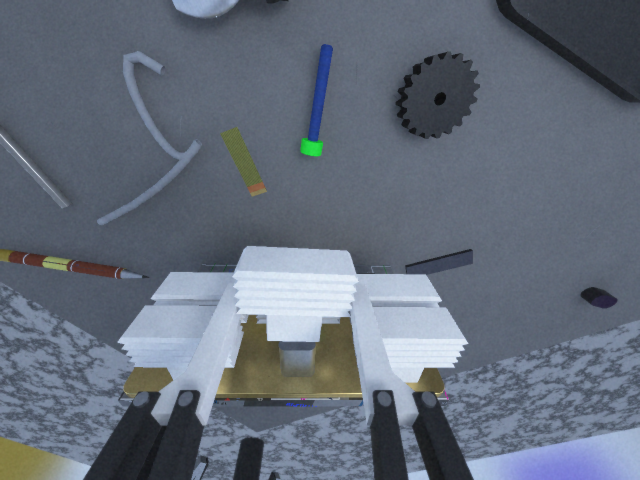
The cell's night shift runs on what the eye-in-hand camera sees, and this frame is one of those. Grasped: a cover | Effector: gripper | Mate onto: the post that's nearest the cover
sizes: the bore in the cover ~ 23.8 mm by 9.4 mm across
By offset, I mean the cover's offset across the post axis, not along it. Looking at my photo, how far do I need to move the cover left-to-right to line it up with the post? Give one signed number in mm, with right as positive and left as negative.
+1.7 mm

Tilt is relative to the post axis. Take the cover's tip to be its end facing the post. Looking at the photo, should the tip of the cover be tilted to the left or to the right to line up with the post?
To the right.

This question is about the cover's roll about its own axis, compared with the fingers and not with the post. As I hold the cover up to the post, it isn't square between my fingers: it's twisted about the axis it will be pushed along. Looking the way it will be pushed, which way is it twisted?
Counterclockwise

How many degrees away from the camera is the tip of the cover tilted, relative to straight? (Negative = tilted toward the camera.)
-3°
